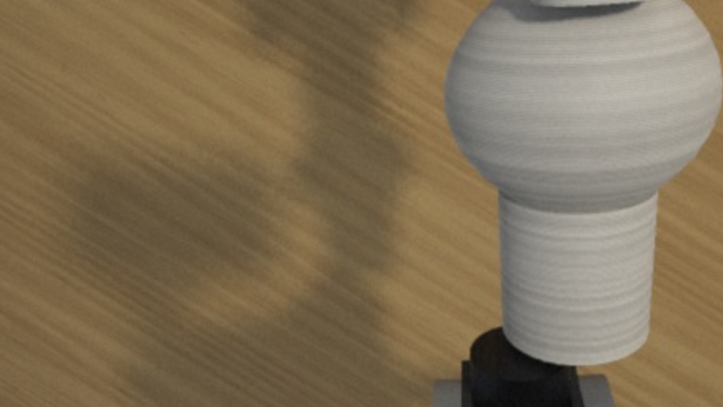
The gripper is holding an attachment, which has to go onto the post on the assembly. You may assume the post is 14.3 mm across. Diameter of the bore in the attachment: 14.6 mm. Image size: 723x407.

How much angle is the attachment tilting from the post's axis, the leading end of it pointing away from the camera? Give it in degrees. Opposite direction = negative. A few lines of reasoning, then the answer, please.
Leading end at (574, 325)
30 mm back along its center line: (577, 125)
If it were straight, that would be at (577, 125)
The difference has a component of 0.0 px away from the camera
At about 2.14 px/mm, that's 0.0 / 2.14 = 0.0 mm
Its rear end leans asin(0.0 / 30) = 0° that way
Final answer: 0
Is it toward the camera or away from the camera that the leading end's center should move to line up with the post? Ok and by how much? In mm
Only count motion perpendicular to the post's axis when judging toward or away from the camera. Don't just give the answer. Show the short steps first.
Leading end at (574, 325), post at (519, 350)
Gap along the axis ≈ 0.8 mm
Pushed straight on, it lands at (574, 330)
Its miss has a component of 21.5 px away from the camera
Scale that way ≈ 3.79 px/mm
Offset = 21.5 / 3.79 = 5.7 mm
Final answer: 5.7 mm toward
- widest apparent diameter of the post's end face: 101 px
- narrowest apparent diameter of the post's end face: 56 px
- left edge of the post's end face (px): (469, 349)
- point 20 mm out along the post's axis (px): (516, 221)
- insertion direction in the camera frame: [0.07, 0.90, 0.43]
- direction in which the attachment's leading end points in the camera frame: [0.07, 0.90, 0.43]
